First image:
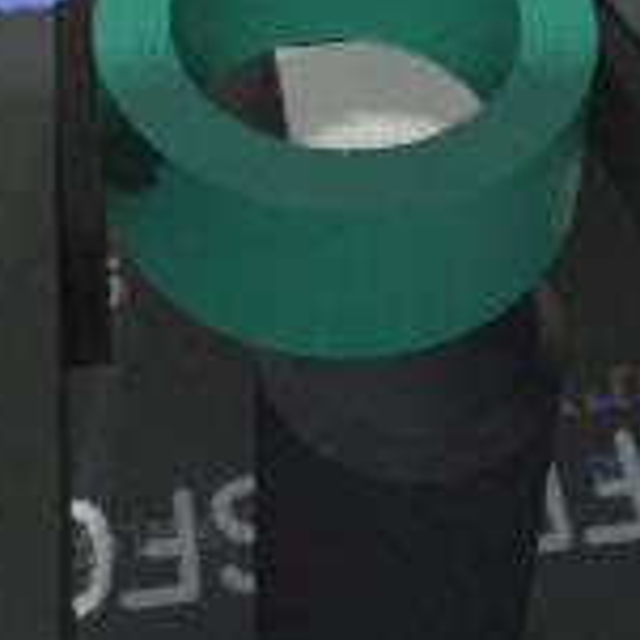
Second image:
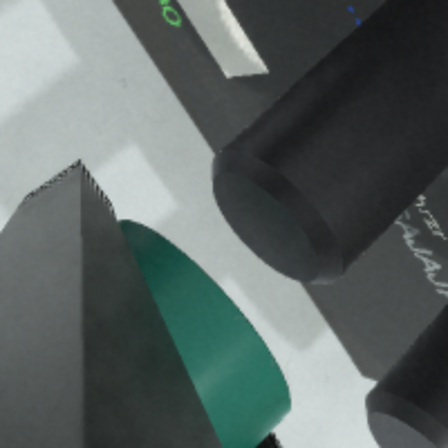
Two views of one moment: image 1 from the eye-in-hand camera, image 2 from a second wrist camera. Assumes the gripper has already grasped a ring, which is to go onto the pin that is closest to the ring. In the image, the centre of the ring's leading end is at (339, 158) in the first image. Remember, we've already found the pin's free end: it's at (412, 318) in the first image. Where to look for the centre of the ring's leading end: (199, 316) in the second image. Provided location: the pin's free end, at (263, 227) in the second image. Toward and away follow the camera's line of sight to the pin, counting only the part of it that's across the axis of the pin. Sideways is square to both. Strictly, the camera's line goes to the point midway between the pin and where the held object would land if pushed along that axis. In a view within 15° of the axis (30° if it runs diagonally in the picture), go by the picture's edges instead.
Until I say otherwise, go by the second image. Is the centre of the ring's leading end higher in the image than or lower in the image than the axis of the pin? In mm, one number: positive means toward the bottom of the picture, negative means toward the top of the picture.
2.2
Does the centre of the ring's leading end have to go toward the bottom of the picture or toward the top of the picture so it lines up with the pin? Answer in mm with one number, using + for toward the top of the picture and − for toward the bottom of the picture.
2.2
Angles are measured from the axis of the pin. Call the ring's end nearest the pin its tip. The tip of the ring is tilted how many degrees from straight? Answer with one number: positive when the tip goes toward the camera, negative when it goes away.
+1.5°
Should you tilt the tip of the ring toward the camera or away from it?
away
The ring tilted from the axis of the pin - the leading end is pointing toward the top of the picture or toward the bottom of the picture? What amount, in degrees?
Down, 1.3°
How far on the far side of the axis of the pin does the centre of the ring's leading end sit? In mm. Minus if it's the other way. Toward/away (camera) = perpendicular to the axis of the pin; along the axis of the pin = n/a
5.9
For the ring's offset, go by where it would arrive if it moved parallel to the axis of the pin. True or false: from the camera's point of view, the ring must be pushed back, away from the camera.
False
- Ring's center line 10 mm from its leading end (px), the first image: (344, 47)
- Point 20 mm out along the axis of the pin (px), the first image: (427, 118)
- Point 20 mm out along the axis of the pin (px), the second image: (147, 339)
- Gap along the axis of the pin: 12.0 mm
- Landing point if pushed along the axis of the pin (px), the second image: (264, 253)
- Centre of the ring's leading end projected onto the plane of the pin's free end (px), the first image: (335, 273)
